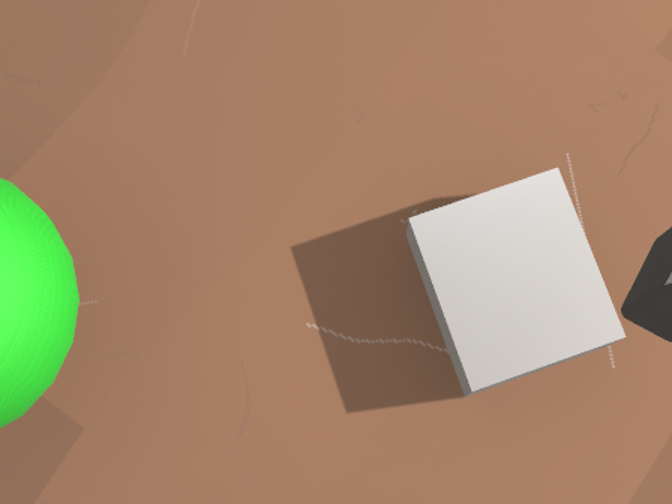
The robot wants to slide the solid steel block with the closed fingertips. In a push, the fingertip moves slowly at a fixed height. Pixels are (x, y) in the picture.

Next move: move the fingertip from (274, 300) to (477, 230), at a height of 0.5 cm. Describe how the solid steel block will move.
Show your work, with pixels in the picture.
In the picture, it goes mostly right.
The center of mass is at (510, 283). Projected to the push's height, it's at (508, 287).
The push's line passes above the center of mass.
Pushing right, above the center of mass, turns it clockwise.
Answer: It slides, and turns clockwise by about 35° (seen from above).
